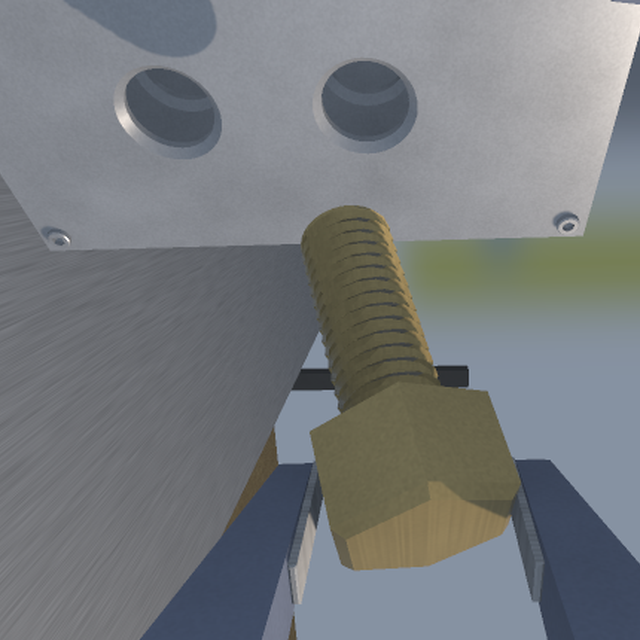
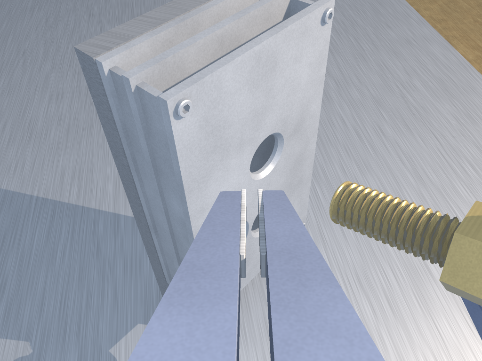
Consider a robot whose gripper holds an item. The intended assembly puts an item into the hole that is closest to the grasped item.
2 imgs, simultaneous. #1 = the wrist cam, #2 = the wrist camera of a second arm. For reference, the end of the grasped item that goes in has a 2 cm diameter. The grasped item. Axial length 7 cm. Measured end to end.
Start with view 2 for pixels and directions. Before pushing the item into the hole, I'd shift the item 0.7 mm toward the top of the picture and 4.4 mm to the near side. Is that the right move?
No. Tilt the item's back end 9° toward the bottom of the picture and 10° to the far side, pivoting on its tip. Then make that move, and guide it straight in.
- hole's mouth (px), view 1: (365, 108)
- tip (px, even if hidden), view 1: (344, 239)
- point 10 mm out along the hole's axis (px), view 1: (364, 136)
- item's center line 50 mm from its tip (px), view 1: (400, 436)
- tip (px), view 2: (341, 201)
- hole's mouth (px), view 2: (267, 156)
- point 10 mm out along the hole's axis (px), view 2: (283, 166)
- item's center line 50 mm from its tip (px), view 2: (460, 246)
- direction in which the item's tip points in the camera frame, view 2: [-0.71, -0.30, 0.63]
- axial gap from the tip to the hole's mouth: 40.2 mm
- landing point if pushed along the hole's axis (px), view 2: (270, 160)
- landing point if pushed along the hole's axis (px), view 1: (349, 117)
